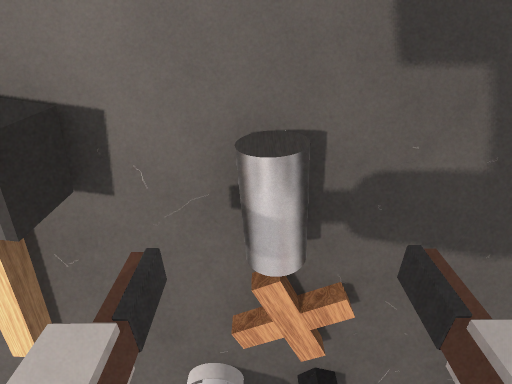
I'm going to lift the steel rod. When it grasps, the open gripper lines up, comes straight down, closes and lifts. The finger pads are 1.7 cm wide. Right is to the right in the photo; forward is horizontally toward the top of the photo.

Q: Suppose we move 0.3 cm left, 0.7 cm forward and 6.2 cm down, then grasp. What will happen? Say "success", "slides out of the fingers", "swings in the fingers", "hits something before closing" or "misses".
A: success

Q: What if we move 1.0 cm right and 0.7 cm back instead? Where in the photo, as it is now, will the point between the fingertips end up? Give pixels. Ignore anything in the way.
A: (302, 273)

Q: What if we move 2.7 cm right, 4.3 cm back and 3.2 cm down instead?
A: (319, 277)
